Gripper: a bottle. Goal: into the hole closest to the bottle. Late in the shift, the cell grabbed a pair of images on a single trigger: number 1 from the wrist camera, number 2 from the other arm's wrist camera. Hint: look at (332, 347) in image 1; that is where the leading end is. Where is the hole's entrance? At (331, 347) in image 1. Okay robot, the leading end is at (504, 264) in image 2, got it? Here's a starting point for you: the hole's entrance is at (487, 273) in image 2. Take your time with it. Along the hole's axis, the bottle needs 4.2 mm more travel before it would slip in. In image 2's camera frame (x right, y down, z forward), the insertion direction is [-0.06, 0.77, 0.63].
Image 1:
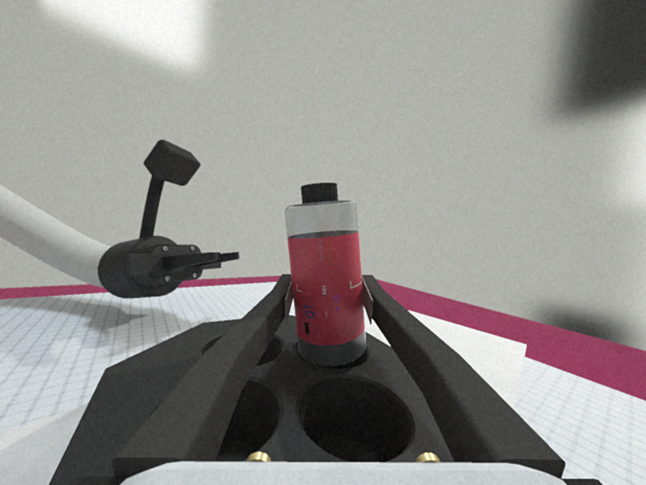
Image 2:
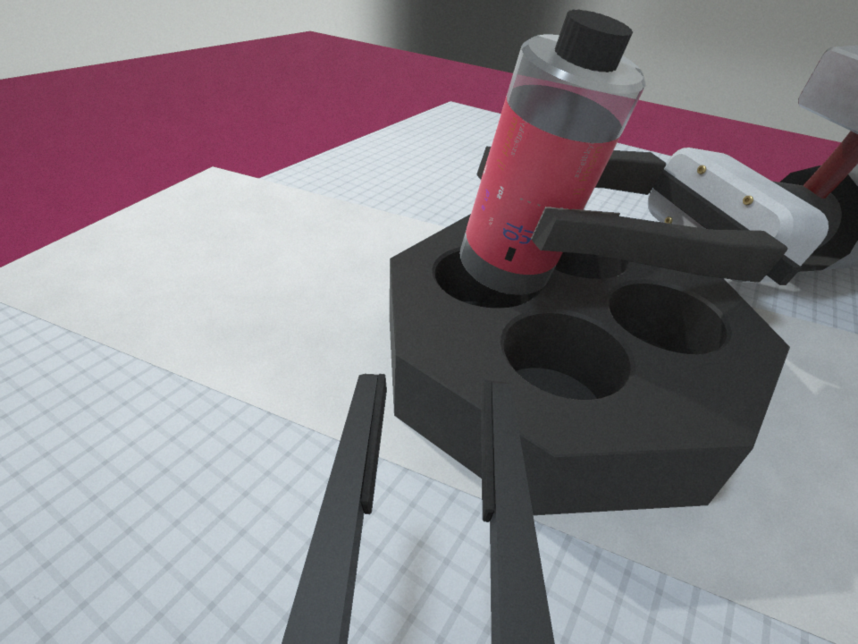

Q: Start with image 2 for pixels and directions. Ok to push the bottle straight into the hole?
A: No. Swing the bottle's top 9 degrees left and 6 degrees farther from the camera, pivoting on its leading end. Move the bottle 7.6 mm left and 4.9 mm closer to the camera. Then push it straight in.
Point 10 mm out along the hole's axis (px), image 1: (332, 333)
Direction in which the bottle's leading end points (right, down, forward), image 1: [0.08, 0.99, 0.12]
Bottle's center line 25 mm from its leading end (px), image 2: (519, 225)
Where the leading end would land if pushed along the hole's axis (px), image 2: (502, 271)
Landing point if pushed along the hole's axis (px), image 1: (331, 353)
